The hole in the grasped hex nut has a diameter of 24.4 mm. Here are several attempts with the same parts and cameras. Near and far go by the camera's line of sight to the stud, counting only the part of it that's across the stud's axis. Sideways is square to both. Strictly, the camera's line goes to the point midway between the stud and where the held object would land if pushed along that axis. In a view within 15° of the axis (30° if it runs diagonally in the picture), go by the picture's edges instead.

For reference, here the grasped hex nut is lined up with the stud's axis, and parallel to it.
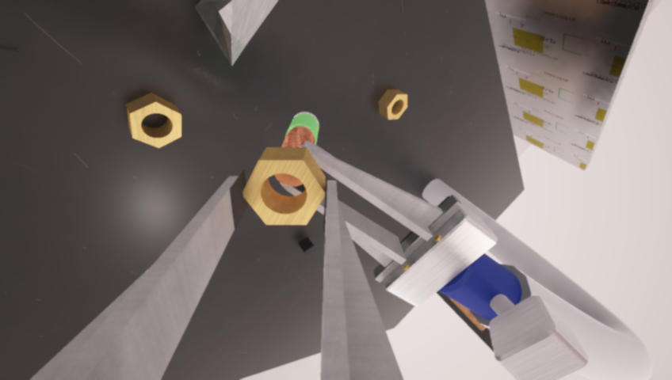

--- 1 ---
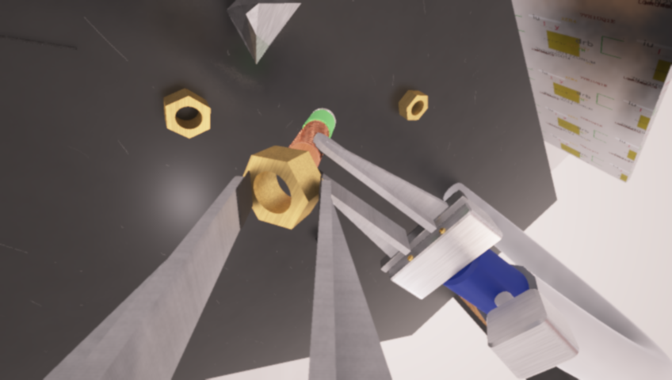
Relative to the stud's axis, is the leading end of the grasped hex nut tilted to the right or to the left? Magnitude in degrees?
19° right
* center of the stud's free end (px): (302, 158)
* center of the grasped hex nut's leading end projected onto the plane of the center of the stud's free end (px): (303, 161)
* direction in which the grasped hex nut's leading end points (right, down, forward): [0.43, -0.38, 0.82]
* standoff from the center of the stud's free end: 30.8 mm

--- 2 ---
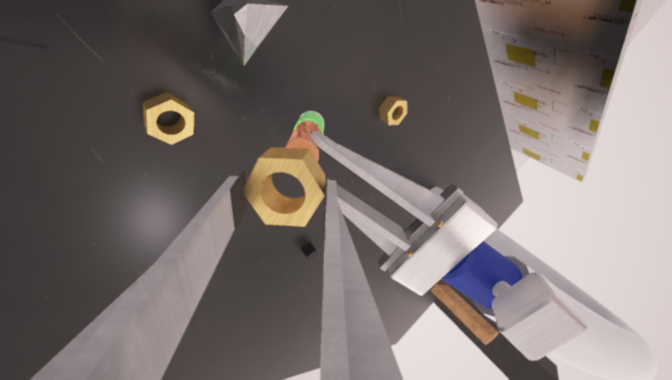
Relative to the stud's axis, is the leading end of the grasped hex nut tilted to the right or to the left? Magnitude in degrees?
6° right
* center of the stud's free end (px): (301, 155)
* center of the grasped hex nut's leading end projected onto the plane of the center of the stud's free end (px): (296, 165)
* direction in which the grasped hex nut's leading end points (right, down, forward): [0.10, -0.40, 0.91]
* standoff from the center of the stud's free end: 26.2 mm

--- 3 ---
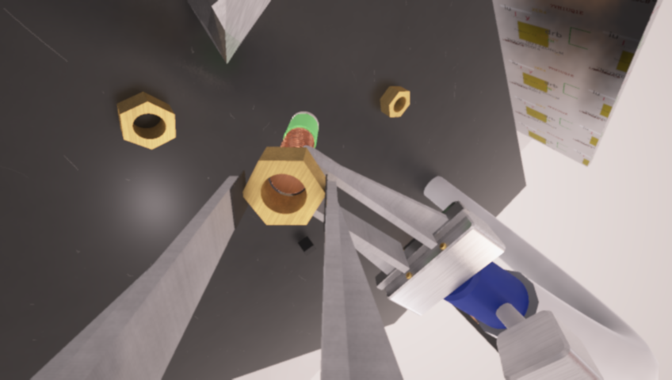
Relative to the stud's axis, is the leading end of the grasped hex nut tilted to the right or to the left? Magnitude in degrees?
0°
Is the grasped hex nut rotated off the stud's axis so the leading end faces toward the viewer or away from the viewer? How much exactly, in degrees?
0°
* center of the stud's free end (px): (289, 177)
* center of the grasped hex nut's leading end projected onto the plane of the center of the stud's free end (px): (289, 177)
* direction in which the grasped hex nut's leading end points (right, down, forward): [-0.01, -0.47, 0.88]
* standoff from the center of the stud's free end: 0.4 mm

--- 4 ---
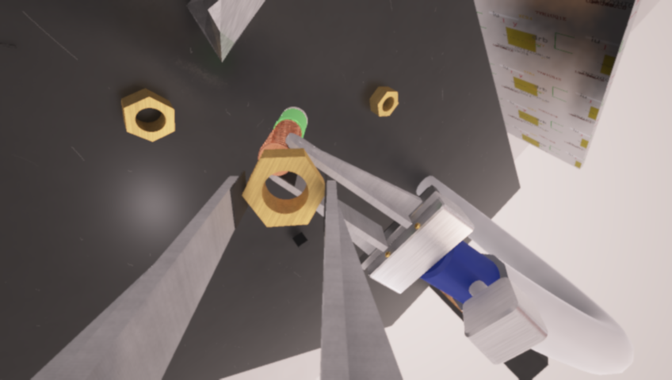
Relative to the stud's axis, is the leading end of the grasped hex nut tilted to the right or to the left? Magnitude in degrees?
4° left
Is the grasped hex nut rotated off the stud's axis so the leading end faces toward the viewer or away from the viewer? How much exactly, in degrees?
9° away
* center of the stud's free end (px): (275, 160)
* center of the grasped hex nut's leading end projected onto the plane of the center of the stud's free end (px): (291, 165)
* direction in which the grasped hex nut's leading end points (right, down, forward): [-0.14, -0.35, 0.93]
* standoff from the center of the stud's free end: 24.1 mm

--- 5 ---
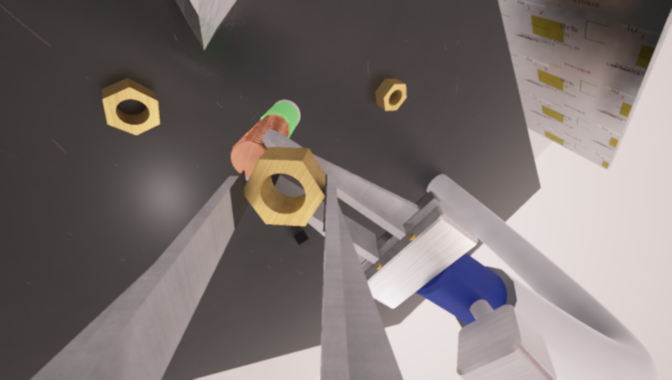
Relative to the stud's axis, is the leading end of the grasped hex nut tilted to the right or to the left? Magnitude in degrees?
3° right
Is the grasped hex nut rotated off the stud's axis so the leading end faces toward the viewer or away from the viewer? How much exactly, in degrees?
0°
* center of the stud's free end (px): (249, 160)
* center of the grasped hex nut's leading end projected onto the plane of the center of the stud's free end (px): (292, 176)
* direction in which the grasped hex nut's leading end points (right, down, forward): [0.08, -0.45, 0.89]
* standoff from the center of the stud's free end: 3.3 mm

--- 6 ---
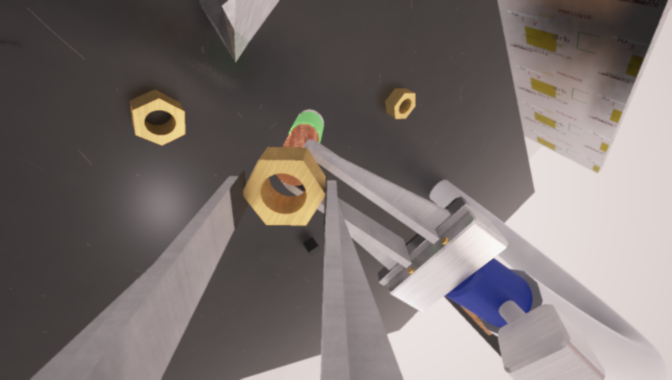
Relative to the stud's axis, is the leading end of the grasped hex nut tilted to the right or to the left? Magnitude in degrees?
0°
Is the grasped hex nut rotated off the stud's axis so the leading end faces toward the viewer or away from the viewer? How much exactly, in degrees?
0°
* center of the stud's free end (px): (293, 169)
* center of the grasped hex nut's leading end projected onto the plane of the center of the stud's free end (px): (291, 173)
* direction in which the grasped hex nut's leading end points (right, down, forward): [0.01, -0.45, 0.89]
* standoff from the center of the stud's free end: 6.7 mm

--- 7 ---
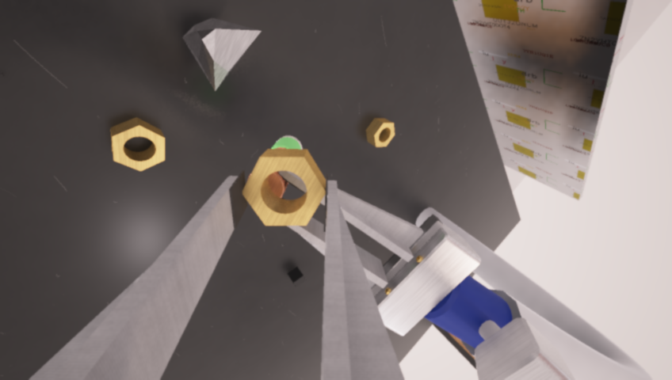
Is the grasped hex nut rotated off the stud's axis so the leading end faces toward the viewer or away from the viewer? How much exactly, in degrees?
1° away
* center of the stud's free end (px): (265, 187)
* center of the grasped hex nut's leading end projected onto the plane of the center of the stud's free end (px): (290, 178)
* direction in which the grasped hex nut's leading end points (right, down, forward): [-0.02, -0.34, 0.94]
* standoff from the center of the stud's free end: 5.4 mm
